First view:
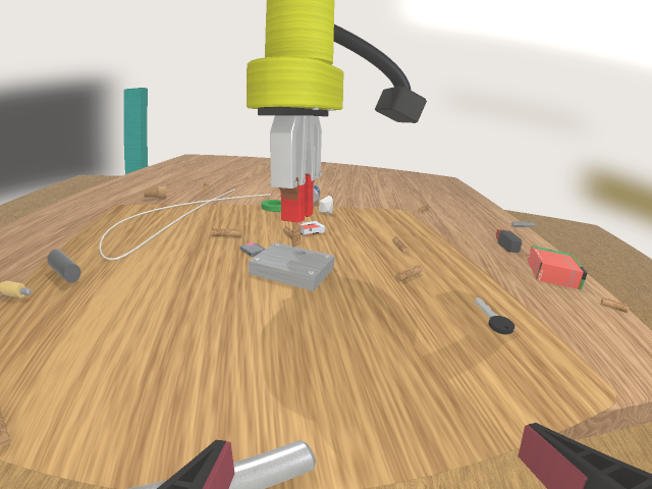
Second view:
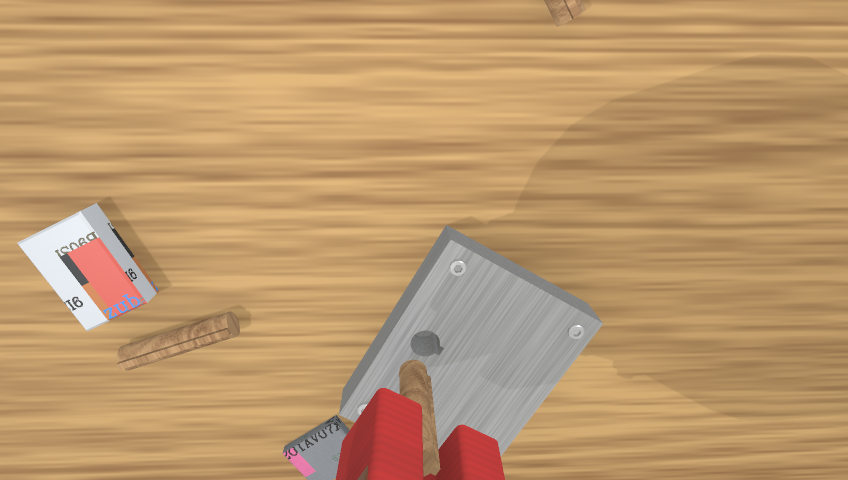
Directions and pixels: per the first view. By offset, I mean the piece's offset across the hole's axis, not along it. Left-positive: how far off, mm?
5.3 mm

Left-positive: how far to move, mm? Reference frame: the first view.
-5.3 mm

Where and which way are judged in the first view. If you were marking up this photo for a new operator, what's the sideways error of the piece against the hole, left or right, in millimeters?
Left, 5.3 mm

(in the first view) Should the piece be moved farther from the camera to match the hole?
No

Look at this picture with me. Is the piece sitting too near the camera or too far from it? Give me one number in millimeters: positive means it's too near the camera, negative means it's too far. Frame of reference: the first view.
-2.8 mm
